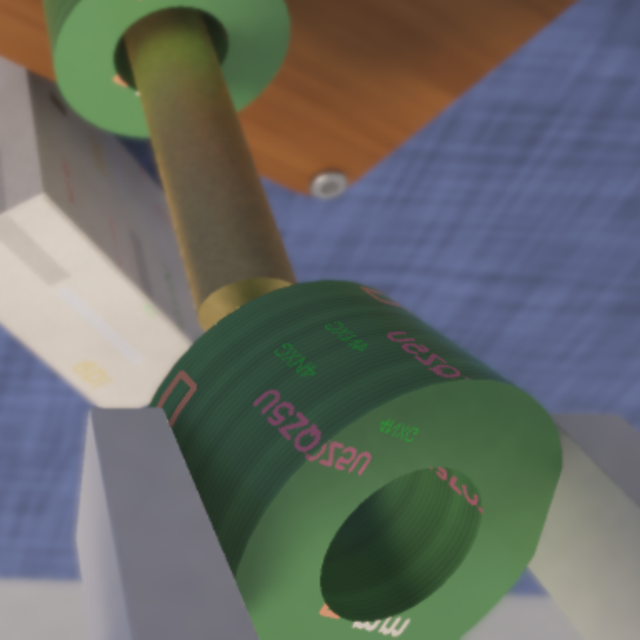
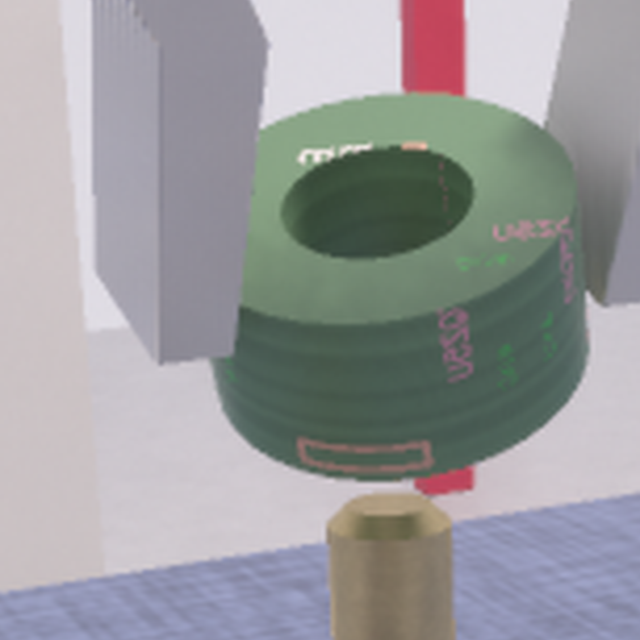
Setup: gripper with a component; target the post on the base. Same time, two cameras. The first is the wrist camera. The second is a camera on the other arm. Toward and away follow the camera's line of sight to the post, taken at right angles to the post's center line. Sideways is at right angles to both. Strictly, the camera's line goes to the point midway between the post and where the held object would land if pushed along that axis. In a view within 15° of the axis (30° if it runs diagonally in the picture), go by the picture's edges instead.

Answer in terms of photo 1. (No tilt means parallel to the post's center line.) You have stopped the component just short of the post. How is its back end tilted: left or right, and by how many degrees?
Right, 23.6°

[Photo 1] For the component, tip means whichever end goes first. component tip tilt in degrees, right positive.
-23.6

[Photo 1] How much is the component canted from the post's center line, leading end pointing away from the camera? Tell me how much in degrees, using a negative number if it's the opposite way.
12.7

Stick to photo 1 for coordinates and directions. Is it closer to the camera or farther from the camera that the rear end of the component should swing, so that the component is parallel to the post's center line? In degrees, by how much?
Farther, 12.7 degrees

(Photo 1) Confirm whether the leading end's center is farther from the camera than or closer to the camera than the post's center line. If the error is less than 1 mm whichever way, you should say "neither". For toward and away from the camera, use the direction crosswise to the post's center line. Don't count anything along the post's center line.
Closer

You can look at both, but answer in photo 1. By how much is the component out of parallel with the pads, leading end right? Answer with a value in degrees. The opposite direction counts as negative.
-16.5

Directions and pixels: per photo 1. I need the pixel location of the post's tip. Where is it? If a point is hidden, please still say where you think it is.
(254, 324)

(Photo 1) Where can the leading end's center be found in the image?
(279, 426)

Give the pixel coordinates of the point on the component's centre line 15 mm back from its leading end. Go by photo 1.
(383, 528)

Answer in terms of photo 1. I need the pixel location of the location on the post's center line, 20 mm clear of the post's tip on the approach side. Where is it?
(305, 488)

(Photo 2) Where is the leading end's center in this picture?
(402, 359)

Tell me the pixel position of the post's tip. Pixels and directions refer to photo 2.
(388, 503)

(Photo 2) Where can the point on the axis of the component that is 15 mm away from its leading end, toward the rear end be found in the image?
(380, 223)

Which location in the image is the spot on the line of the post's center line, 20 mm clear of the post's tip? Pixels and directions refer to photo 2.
(381, 291)

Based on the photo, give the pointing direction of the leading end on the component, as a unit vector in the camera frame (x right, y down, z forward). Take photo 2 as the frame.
[0.11, 0.70, 0.70]

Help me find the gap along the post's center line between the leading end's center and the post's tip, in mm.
13.8 mm

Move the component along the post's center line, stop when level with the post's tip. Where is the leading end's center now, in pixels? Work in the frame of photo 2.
(407, 504)

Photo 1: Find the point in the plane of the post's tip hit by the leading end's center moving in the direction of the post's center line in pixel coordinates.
(246, 316)

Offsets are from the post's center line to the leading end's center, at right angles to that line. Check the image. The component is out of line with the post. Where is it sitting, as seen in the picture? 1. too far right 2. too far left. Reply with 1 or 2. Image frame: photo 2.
1

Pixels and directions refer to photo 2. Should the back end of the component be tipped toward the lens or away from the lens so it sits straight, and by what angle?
Away from the lens, 26.0°

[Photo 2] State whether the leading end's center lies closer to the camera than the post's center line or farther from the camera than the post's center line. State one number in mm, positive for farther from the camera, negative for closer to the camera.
-0.6

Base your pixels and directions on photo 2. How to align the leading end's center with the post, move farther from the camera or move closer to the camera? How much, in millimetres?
Farther, 0.6 mm
